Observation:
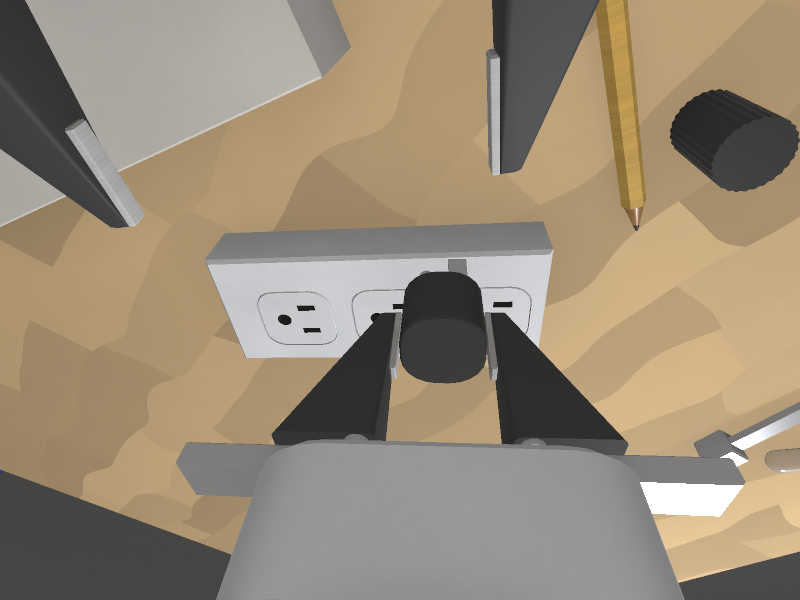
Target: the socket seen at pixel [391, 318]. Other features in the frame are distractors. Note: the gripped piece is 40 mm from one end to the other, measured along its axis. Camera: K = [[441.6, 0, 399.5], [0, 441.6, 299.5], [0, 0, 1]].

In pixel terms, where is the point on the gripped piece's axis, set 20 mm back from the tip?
[442, 310]
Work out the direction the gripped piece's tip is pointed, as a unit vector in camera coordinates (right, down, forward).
[0.07, -0.62, 0.78]
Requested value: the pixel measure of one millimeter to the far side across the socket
1.8
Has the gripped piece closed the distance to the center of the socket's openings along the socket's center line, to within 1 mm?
No
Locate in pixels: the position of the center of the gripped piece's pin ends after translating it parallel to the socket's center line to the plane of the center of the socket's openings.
[442, 259]
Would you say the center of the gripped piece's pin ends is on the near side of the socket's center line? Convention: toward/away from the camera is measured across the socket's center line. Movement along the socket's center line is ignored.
Yes
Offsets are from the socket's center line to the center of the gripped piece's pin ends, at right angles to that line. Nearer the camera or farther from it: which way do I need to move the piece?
Farther from it.
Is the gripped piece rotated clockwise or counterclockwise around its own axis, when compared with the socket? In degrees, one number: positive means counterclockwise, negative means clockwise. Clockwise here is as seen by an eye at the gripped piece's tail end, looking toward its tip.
-1
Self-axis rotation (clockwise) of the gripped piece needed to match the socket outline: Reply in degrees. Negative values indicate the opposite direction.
-1
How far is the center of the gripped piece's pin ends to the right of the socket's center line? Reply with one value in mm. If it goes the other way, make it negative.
19
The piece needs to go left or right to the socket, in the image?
Left
